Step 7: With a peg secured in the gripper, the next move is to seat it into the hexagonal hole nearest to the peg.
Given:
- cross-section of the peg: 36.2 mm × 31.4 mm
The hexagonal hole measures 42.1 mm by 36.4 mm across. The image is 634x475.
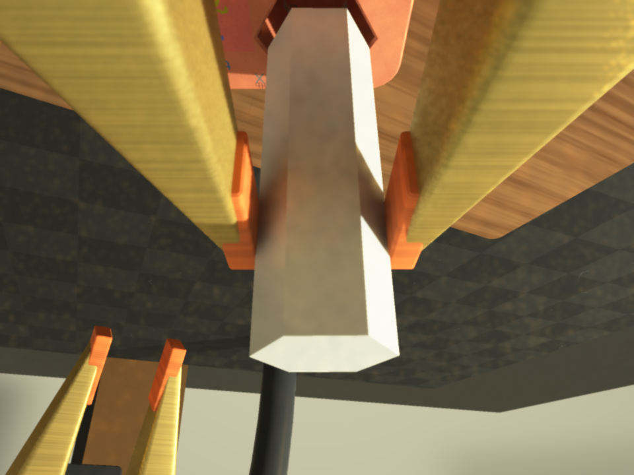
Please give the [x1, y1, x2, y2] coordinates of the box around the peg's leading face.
[270, 8, 366, 82]

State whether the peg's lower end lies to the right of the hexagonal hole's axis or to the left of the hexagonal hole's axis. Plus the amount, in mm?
right, 1 mm

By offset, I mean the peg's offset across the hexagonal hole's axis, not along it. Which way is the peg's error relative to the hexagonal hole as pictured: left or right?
Right

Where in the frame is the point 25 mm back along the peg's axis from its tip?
(319, 98)

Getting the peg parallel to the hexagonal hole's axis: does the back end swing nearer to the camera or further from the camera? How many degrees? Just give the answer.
0°

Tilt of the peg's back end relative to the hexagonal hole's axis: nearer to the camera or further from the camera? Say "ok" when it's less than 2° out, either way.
ok

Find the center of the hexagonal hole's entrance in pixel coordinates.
(315, 38)

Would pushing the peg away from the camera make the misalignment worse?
Yes

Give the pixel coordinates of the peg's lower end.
(318, 48)

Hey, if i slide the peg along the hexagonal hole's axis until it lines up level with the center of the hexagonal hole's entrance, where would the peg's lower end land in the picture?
(318, 44)

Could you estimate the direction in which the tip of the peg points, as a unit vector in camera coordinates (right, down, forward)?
[-0.01, -0.87, 0.49]
